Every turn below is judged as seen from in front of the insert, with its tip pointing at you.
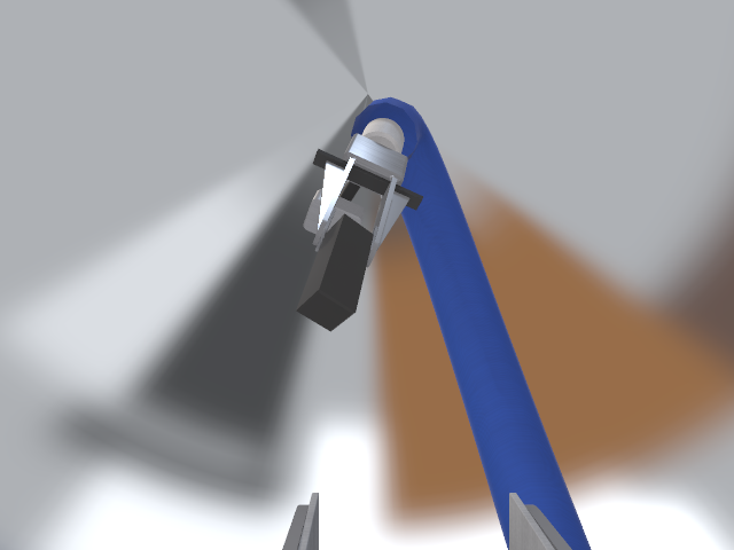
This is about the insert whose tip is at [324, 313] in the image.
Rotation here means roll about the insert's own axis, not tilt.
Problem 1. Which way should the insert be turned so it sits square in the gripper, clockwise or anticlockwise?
anticlockwise
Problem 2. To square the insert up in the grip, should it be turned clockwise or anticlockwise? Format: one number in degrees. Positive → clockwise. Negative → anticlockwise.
-16
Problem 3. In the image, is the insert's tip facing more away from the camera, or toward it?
toward
